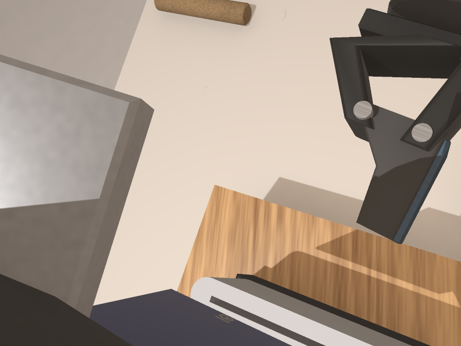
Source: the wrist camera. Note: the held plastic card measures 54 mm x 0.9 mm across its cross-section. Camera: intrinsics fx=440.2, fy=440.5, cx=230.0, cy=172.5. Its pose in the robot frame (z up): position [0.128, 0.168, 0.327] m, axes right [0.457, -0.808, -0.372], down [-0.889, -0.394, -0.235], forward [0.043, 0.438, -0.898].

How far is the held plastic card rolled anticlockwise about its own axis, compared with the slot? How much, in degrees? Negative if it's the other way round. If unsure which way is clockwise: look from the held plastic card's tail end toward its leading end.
-1

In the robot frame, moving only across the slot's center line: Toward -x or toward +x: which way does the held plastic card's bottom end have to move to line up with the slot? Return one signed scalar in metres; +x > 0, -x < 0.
-0.0017

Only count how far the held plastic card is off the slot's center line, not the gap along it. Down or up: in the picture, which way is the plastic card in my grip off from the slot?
up

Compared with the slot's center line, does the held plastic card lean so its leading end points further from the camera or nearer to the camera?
nearer

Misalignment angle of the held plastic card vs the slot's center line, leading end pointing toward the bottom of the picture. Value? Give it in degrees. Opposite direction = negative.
-6

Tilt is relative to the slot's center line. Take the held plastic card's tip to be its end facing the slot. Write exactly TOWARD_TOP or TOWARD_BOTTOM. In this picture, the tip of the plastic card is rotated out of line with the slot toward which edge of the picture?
TOWARD_TOP

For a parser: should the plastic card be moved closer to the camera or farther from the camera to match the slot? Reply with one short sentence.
It should be moved closer to the camera.

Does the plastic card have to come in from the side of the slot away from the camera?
Yes

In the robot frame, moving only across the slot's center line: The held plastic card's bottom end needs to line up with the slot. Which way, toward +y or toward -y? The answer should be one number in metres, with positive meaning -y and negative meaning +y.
0.0041

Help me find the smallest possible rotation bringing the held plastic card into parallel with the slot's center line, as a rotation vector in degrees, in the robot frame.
[-1, 6, 0]
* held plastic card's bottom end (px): [238, 321]
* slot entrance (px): [272, 326]
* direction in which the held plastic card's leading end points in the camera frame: [0.40, 0.13, 0.91]
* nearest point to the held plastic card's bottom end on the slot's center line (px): [246, 333]
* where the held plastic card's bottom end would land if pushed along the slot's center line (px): [265, 316]
